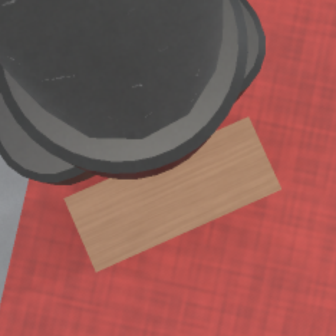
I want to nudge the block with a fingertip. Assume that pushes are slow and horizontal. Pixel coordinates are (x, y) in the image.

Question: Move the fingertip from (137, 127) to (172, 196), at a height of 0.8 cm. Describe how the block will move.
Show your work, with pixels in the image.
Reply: In the image, it goes mostly down.
The center of mass is at (171, 194).
The push's line passes through the center of mass.
Pushing down, through the center of mass, slides it with almost no turn.
Answer: It slides along with almost no turn.
